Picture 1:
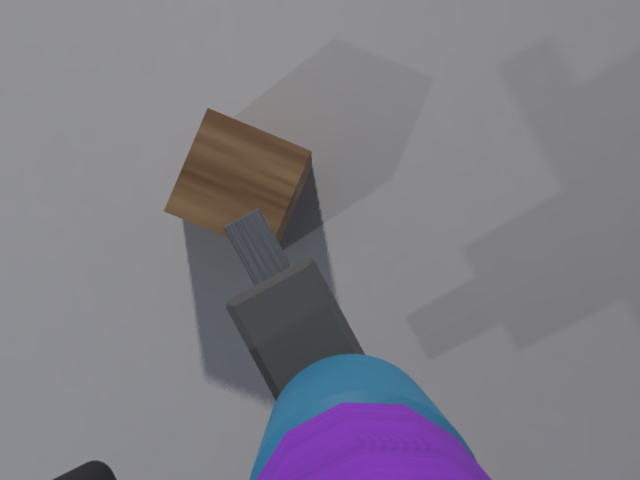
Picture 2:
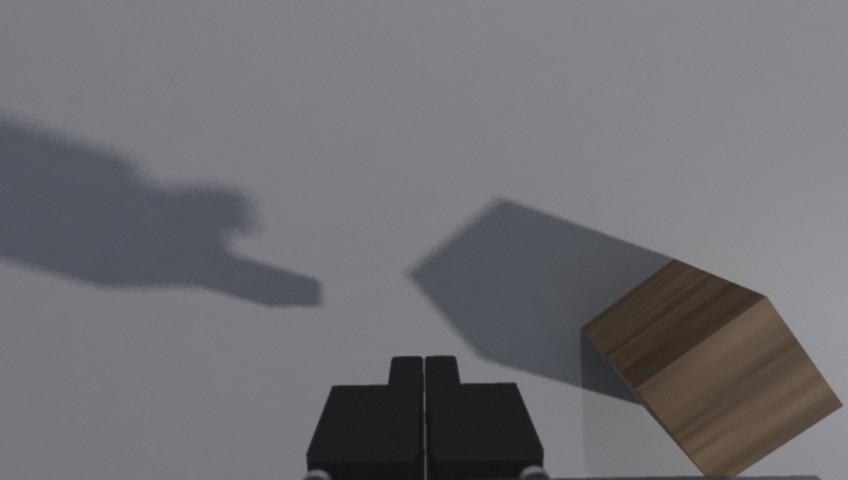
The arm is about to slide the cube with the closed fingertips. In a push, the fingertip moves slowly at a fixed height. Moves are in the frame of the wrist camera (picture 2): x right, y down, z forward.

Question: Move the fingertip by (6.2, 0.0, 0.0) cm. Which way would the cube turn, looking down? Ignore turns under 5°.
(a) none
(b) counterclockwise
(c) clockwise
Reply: a

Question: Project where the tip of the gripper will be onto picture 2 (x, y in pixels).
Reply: (641, 371)
